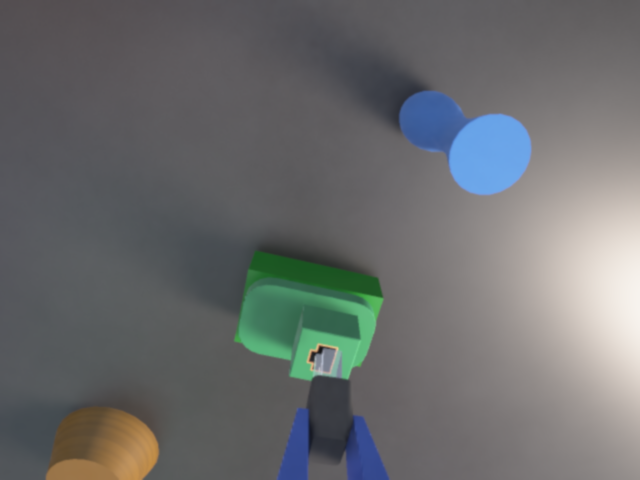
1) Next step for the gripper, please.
Tilt the grasped Ethernet plug's tail end 2.3 degrees right and 7.1 degrees closer to the camera, pivoting on its tip. Roll it 4.5 degrees clockwise, as seen from its tail end. Shift the grasped Ethernet plug 2.2 mm left and 7.8 mm farther from the camera. Then slide it straight in.
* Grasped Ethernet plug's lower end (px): (330, 360)
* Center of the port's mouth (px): (324, 359)
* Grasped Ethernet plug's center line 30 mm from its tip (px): (327, 433)
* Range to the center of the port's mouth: 17.6 cm
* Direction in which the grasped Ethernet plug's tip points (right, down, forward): [0.05, -0.50, 0.87]
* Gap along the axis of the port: 10.8 mm
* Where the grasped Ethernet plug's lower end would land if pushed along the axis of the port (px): (329, 342)
